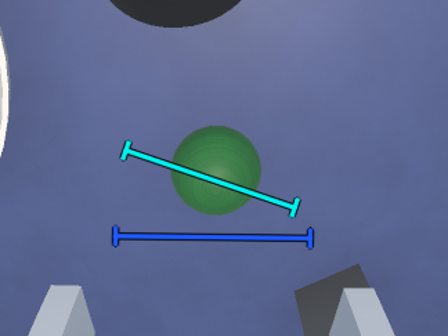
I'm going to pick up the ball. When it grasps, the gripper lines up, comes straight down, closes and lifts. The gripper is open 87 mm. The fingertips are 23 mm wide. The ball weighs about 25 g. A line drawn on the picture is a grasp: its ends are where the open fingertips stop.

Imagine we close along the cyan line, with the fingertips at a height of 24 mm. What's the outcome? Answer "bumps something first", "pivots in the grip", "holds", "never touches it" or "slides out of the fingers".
holds
